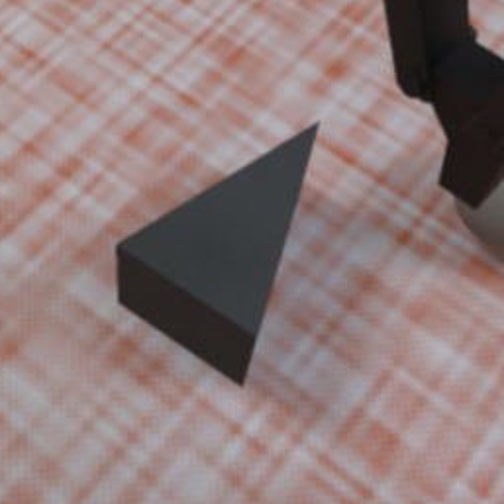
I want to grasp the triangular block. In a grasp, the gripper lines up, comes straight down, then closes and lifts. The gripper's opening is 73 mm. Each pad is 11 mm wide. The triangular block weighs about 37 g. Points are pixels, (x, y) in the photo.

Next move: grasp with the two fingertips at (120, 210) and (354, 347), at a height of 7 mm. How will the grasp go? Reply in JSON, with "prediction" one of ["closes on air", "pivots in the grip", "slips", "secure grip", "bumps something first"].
{"prediction": "secure grip"}
